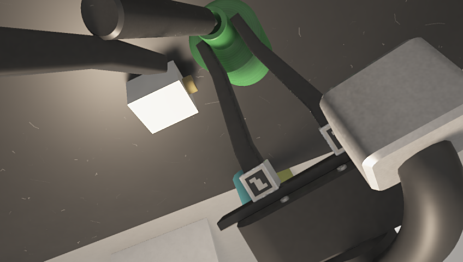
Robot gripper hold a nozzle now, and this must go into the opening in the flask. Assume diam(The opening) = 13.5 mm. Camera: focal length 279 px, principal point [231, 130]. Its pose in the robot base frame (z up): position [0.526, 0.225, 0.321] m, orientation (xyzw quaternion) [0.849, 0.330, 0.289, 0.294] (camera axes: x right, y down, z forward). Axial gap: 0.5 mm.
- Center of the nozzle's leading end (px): [215, 22]
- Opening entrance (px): [210, 22]
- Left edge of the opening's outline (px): [199, 24]
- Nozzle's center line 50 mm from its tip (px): [176, 19]
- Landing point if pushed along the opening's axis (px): [215, 22]
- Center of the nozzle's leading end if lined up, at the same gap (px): [210, 22]
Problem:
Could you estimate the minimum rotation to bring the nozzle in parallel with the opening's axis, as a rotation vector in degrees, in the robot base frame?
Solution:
[-7, -15, -9]
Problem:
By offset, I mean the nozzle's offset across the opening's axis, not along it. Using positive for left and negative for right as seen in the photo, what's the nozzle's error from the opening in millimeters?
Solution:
-3.4 mm
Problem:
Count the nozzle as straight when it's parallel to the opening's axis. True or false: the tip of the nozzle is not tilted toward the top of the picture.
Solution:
False
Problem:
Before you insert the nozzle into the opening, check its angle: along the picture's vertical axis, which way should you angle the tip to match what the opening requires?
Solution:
Down
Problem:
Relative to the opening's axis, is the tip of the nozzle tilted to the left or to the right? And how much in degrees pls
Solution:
0 degrees
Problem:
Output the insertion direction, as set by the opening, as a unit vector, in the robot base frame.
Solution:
[0.83, -0.08, -0.56]
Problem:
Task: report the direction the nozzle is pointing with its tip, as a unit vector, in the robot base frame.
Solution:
[0.66, 0.11, -0.75]
